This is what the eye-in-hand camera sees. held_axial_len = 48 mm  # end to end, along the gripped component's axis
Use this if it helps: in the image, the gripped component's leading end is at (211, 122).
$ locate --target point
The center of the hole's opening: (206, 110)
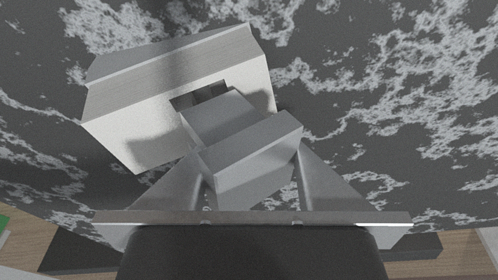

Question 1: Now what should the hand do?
Swing the gripped component's back end 19 degrees left and 4 degrees closer to the camera, pivoting on its leading end. Turn it 14 degrees counterclockwise, as seen from its back end. Move the gripped component 0.9 mm left and 0.9 mm farther from the camera. Then guide it straight in.
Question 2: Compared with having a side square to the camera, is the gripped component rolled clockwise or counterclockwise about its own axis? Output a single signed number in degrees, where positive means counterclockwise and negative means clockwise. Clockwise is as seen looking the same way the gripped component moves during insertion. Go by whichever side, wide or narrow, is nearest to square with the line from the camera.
-23
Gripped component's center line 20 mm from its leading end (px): (230, 143)
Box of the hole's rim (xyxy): [169, 80, 238, 134]
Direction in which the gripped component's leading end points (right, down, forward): [-0.57, -0.62, 0.53]
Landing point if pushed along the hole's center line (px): (207, 108)
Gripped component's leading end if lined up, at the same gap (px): (210, 123)
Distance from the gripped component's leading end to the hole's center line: 1.2 mm
